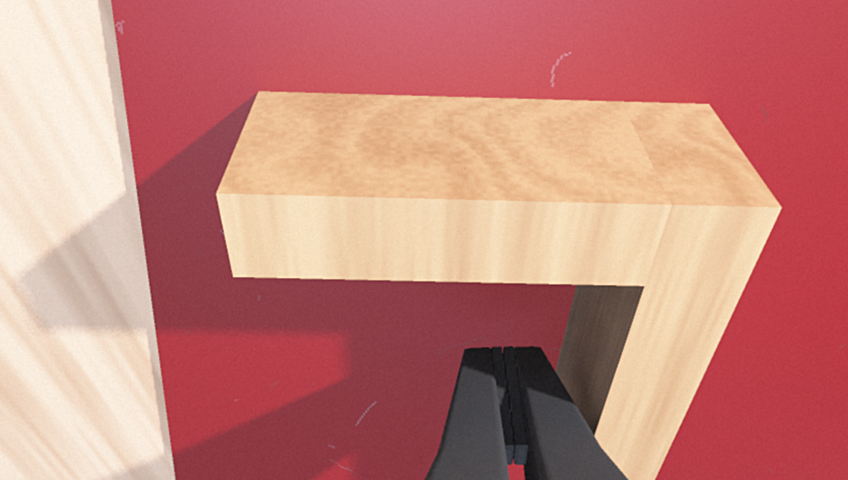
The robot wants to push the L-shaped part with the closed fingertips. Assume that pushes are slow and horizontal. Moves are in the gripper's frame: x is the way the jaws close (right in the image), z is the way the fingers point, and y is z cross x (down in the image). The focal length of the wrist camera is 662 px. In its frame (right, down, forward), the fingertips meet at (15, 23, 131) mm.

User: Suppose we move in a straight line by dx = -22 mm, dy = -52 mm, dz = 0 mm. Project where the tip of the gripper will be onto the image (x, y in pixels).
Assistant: (372, 127)

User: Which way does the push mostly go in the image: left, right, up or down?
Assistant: up

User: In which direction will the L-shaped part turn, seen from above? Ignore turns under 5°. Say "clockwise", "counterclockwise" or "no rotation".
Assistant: clockwise

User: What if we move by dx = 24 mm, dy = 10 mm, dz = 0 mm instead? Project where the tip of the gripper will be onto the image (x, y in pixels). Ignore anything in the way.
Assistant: (613, 384)

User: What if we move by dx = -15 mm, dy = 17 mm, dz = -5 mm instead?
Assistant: (430, 428)
